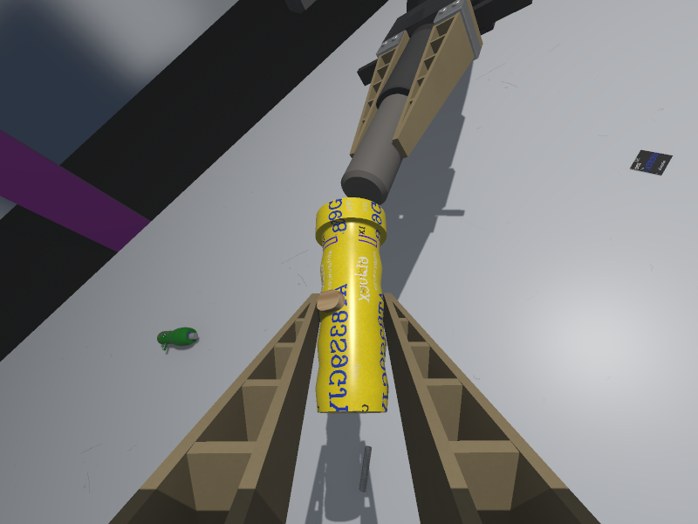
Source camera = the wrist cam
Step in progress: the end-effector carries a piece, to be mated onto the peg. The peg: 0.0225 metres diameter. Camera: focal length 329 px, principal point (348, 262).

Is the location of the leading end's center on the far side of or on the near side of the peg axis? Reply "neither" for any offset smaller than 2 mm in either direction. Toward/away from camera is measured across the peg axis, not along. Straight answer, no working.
neither
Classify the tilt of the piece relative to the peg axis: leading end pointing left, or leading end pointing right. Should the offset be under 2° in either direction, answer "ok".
left
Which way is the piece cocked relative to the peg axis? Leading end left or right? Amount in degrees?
left, 21°
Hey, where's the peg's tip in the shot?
(362, 192)
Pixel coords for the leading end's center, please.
(350, 218)
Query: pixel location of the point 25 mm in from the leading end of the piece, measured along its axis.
(351, 270)
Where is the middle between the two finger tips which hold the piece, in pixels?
(351, 306)
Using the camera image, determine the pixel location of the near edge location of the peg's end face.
(368, 179)
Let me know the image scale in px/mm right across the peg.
2.2
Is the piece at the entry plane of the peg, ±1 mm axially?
no
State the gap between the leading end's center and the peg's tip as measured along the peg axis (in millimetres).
15 mm
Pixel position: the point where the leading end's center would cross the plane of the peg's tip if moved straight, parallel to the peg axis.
(362, 193)
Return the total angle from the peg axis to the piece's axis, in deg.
21°
